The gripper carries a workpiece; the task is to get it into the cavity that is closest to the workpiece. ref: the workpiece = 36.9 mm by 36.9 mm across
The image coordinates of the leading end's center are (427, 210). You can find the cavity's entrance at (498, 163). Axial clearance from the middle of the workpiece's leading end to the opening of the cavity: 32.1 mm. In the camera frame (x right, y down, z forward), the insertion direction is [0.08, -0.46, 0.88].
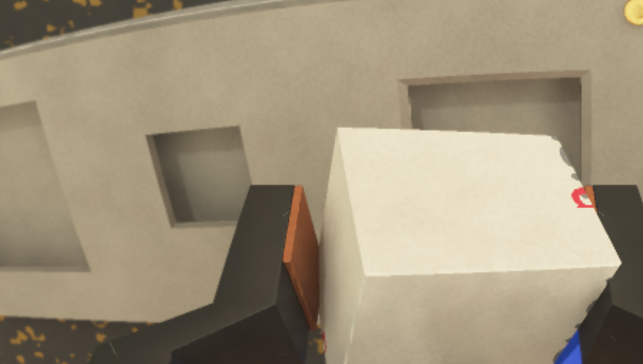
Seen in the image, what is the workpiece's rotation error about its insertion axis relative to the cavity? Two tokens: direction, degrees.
clockwise 17
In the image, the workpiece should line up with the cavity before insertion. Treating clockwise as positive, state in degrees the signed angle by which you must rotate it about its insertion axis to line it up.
-17°
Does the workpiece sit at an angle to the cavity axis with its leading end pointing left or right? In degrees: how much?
19° left
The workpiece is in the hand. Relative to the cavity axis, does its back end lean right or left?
right
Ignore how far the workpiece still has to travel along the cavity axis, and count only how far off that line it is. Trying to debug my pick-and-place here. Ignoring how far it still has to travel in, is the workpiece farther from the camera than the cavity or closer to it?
Closer
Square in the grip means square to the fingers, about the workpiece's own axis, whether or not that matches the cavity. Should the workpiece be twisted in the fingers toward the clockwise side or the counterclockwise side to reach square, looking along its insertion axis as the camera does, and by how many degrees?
the counterclockwise side, 14 degrees
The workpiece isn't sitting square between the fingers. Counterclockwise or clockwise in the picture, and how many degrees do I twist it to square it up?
Counterclockwise, 14°
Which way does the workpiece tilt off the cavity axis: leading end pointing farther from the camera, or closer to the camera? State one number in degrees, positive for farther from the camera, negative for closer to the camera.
-19
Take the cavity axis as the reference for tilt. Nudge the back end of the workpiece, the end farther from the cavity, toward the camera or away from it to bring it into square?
Toward the camera
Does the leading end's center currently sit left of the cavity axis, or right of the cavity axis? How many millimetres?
12.9 mm left
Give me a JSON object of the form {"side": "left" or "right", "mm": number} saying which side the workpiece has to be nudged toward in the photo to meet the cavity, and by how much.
{"side": "right", "mm": 12.9}
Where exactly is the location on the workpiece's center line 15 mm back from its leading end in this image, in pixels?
(447, 277)
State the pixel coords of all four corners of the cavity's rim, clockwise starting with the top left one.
(406, 87), (581, 79), (581, 234), (423, 240)
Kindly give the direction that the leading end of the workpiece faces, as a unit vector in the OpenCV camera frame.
[-0.23, -0.73, 0.65]
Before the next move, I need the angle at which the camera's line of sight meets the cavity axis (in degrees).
23
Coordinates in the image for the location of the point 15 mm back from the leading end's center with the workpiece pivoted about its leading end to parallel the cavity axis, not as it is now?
(417, 254)
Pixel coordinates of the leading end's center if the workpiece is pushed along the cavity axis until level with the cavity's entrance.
(442, 144)
